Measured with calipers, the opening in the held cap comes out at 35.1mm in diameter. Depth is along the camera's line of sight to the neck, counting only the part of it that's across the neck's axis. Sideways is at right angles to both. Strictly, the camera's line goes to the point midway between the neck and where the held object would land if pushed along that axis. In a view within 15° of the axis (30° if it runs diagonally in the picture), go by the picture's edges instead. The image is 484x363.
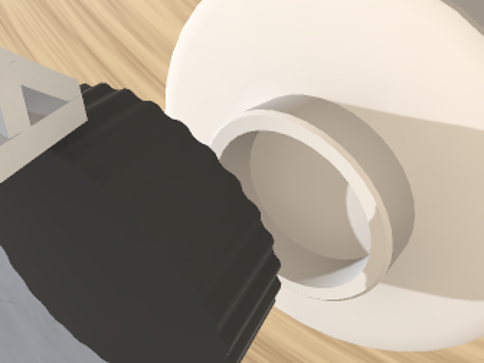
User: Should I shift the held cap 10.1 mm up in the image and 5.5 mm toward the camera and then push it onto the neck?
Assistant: No. That move goes the wrong way. Tilt the held cap's tail end 11° up in the image, pivoting on its leading end. Shift the held cap 10.1 mm down in the image and 5.5 mm toward the camera. Then guide it straight on.
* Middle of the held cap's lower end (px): [151, 216]
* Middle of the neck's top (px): [287, 214]
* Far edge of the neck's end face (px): [233, 245]
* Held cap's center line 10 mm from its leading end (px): [110, 255]
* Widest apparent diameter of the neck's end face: 216 px
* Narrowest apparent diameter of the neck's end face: 141 px
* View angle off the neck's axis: 45°
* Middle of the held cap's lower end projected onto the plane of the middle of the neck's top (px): [230, 174]
